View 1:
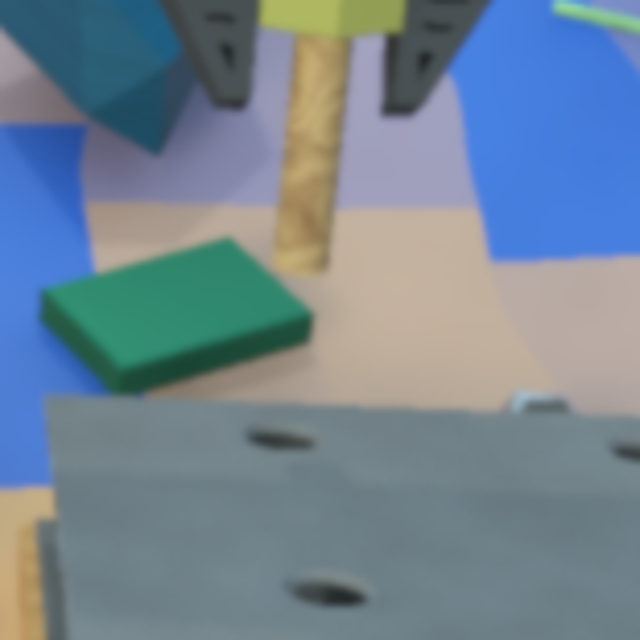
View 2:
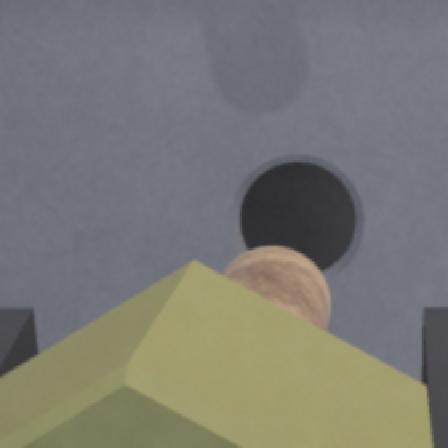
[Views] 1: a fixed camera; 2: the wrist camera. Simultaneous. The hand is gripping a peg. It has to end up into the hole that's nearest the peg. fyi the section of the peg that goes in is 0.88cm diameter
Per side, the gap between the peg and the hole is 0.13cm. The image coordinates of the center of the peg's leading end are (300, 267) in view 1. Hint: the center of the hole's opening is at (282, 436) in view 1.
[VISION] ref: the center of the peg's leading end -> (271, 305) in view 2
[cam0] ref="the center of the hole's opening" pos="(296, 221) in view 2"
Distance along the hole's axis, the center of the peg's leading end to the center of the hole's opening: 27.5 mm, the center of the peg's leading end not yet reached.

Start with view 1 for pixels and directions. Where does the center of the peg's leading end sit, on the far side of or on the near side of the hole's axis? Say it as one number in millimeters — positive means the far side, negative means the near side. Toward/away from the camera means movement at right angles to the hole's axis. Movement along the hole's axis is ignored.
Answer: 1
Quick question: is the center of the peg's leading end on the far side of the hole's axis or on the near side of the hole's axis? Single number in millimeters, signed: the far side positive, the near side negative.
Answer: 1
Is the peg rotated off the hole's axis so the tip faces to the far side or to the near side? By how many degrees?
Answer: 0°
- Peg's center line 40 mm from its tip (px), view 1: (327, 8)
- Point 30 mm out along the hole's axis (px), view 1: (301, 253)
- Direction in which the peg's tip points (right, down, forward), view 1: [-0.03, 0.89, 0.45]
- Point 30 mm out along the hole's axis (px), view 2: (269, 301)
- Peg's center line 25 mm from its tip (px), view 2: (233, 420)
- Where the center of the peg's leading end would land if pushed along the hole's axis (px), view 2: (296, 230)
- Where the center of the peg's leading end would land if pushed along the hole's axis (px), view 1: (282, 434)
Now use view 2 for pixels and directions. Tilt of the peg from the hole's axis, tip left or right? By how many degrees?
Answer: 0°
